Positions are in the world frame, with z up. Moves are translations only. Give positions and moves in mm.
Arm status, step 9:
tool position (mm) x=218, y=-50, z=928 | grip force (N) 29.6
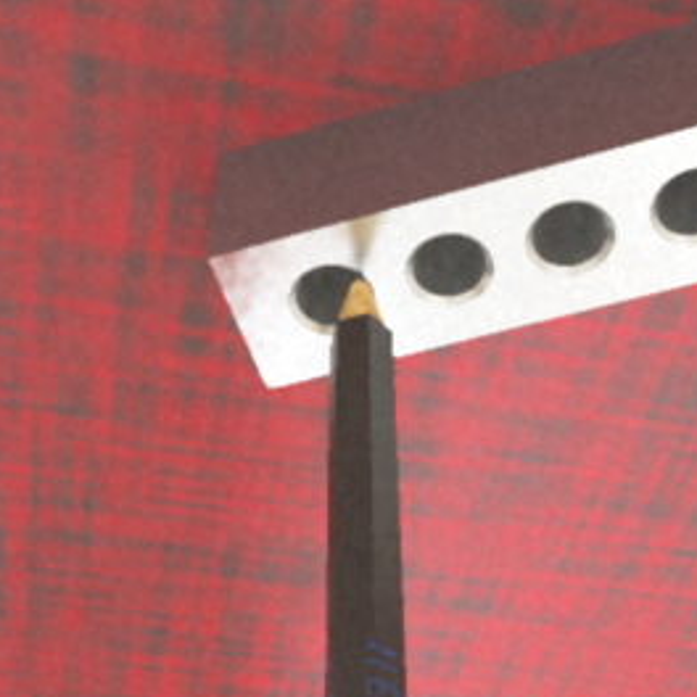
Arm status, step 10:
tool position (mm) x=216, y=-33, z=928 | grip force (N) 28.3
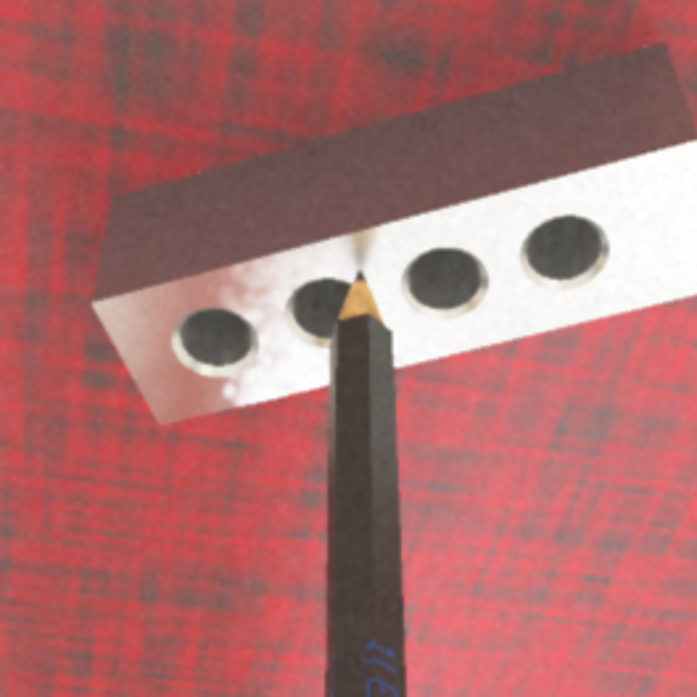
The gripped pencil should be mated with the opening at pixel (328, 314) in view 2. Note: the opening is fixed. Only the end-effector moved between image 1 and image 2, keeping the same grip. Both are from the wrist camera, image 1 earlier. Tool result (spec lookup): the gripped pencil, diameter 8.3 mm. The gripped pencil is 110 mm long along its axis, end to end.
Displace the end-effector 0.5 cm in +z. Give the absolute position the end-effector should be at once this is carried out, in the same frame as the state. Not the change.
x=216, y=-33, z=933
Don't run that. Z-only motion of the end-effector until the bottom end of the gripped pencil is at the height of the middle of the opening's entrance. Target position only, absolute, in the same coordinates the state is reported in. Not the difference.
x=216, y=-33, z=928
